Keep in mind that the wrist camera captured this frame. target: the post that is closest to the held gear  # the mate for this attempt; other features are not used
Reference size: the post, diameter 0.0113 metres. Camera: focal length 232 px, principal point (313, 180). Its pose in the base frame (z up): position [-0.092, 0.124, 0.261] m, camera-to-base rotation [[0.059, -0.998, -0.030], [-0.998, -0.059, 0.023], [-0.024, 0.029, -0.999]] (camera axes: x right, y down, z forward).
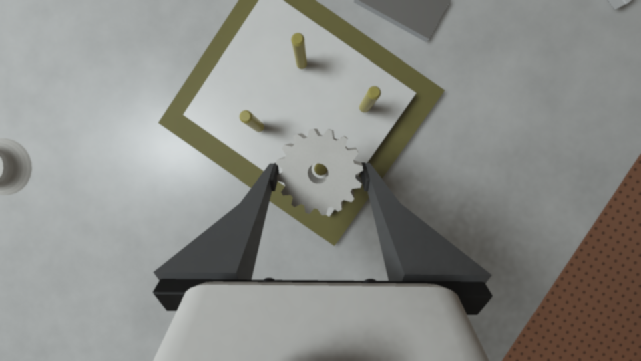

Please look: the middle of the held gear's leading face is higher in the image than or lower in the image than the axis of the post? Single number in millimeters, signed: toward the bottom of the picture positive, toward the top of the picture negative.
+0.8
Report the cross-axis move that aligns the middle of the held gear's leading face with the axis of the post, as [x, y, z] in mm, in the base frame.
[0.8, -0.1, 0.0]
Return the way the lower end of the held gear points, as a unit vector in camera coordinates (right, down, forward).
[0.15, -0.22, 0.96]
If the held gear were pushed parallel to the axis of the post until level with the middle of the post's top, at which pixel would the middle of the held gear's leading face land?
(320, 169)
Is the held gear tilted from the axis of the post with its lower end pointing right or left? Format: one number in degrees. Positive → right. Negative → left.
+7
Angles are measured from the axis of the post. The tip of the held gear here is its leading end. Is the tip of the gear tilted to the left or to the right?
The tip is tilted to the right.
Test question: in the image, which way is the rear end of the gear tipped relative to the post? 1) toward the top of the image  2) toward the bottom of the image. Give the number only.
2
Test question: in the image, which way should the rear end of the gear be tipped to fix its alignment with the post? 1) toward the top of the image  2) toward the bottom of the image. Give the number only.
1
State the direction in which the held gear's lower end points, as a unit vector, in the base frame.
[0.20, -0.11, -0.97]
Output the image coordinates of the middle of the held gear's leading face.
(321, 169)
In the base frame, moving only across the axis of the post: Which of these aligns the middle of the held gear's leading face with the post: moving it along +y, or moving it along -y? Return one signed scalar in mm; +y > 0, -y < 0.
-0.1
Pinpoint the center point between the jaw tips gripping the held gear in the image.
(319, 168)
